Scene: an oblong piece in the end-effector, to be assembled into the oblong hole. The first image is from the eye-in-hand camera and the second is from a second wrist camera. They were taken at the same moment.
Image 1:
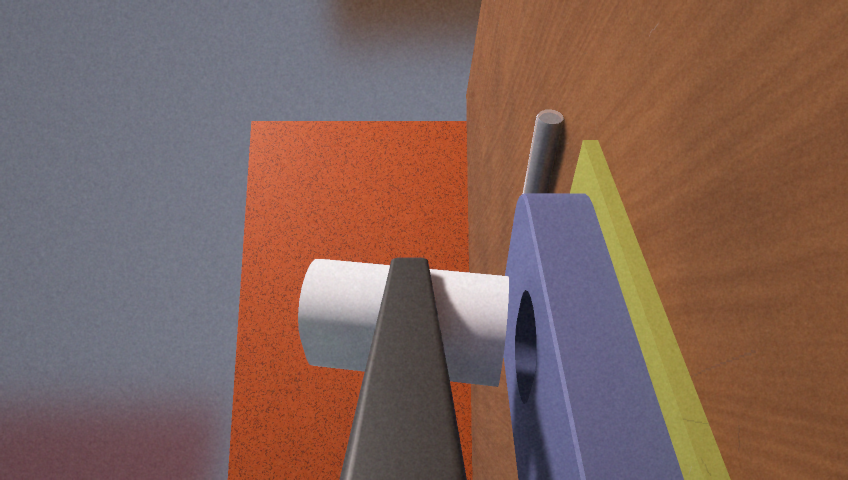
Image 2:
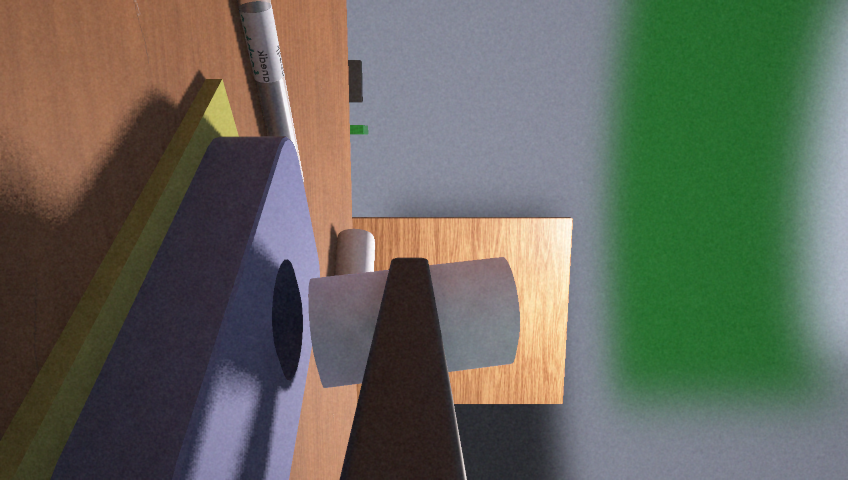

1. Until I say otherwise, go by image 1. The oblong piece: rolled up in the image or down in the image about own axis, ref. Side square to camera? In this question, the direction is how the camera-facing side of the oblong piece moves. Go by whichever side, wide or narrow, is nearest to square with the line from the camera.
Up
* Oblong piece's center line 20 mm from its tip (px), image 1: (422, 323)
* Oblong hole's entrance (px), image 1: (524, 347)
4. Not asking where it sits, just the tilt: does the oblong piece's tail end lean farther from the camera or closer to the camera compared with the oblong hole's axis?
Farther
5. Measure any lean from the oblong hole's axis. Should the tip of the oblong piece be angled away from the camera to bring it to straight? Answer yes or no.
yes
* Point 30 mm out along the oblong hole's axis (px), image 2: (414, 320)
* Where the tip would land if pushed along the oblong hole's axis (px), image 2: (293, 333)
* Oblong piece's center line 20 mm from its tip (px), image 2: (398, 324)
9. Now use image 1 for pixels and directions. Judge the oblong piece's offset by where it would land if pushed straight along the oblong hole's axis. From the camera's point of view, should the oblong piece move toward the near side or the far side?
Toward the far side.
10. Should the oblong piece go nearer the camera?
No
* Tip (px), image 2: (318, 333)
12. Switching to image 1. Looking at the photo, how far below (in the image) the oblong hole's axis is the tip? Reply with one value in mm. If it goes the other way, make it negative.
-3.8
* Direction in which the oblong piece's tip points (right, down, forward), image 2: [-0.99, 0.11, -0.09]
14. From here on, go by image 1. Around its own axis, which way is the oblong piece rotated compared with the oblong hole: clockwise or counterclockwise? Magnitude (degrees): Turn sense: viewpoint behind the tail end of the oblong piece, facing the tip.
0 degrees
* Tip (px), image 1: (502, 332)
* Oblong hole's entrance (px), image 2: (289, 320)
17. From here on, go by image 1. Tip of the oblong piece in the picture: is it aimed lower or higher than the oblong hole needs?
lower
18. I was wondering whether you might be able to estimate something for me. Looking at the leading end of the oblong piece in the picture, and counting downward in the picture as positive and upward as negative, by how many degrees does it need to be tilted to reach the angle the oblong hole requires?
-6°
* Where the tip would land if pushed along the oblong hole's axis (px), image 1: (527, 332)
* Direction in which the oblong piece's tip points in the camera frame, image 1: [0.99, 0.09, -0.11]
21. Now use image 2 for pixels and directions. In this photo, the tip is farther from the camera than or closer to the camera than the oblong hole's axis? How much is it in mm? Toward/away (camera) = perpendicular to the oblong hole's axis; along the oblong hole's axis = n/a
5.1 mm farther
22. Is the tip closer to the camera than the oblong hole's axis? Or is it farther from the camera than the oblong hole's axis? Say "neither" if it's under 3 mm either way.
Farther
